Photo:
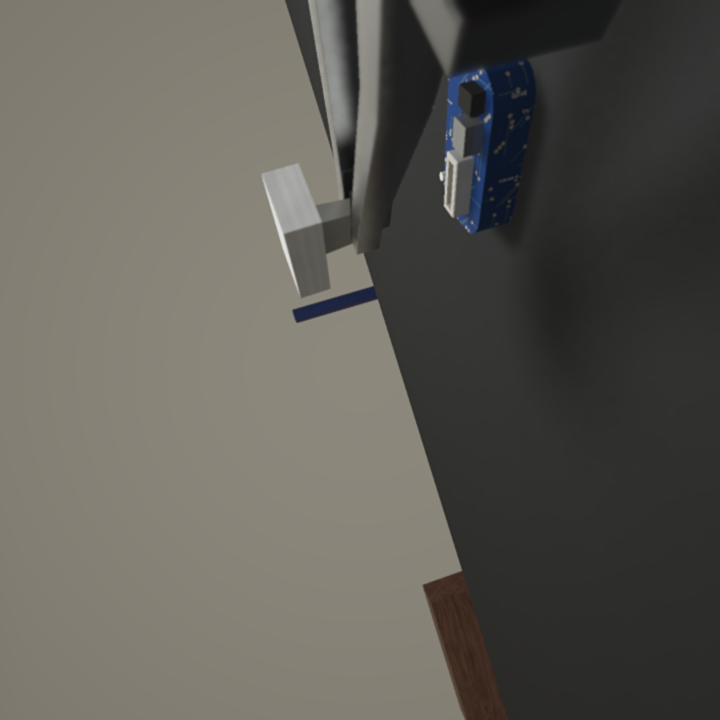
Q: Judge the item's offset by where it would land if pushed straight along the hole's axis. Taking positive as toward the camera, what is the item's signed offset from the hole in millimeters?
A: +2.7 mm

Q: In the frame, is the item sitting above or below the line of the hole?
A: Below

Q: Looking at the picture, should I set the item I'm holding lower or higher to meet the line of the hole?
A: higher
